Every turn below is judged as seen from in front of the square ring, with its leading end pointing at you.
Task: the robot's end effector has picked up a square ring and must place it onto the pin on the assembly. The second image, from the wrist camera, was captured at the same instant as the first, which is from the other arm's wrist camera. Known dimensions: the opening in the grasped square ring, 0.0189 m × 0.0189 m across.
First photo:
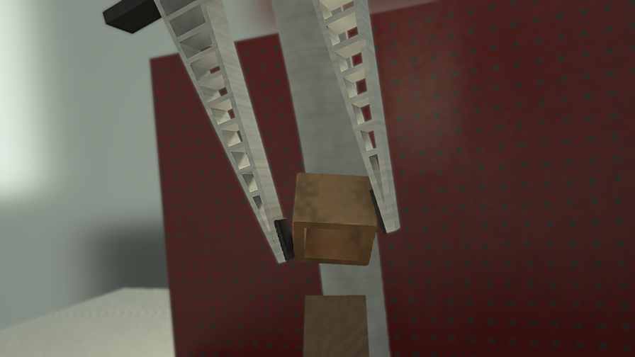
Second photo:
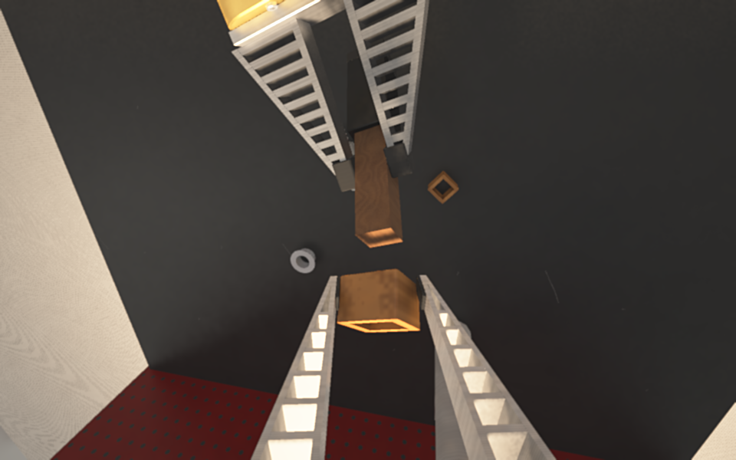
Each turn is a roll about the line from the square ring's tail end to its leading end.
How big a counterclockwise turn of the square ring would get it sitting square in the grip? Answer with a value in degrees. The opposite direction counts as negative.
29
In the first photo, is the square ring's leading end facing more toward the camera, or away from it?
Toward
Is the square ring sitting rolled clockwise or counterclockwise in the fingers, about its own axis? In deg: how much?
Clockwise, 29°
